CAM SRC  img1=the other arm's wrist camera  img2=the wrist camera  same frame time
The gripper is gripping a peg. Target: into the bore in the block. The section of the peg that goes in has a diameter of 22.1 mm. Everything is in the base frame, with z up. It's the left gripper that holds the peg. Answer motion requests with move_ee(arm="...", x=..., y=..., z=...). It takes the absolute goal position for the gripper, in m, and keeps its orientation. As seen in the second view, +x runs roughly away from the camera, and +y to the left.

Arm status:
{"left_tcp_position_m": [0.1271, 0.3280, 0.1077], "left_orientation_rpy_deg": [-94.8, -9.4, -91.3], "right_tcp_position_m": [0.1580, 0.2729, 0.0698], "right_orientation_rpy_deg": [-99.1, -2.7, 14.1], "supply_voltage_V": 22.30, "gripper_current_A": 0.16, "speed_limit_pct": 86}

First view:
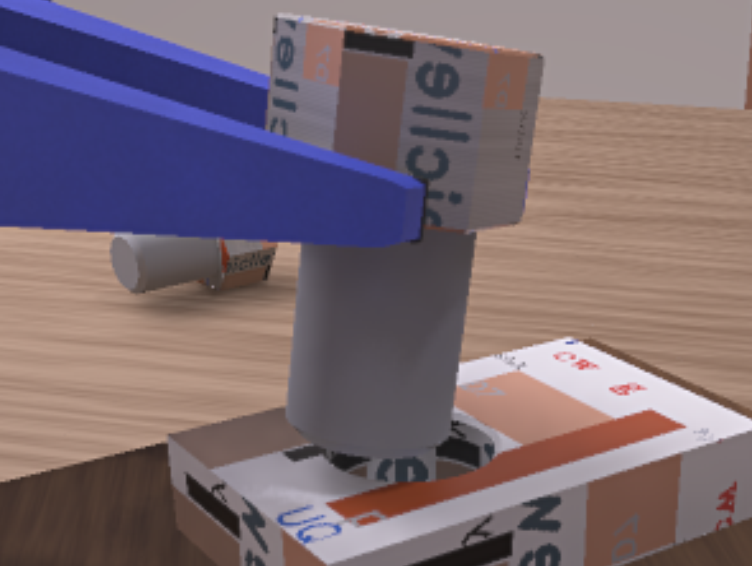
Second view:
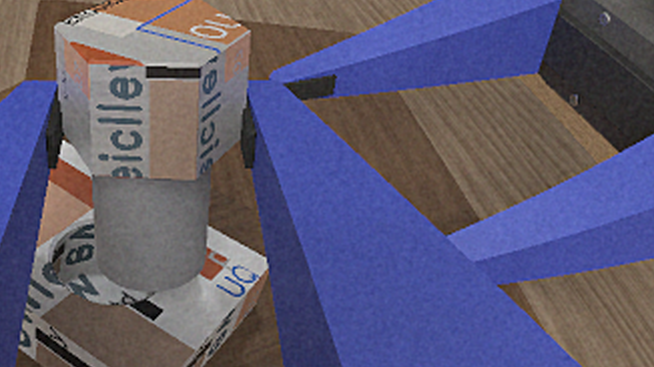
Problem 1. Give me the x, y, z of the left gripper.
[0.1271, 0.3280, 0.1077]
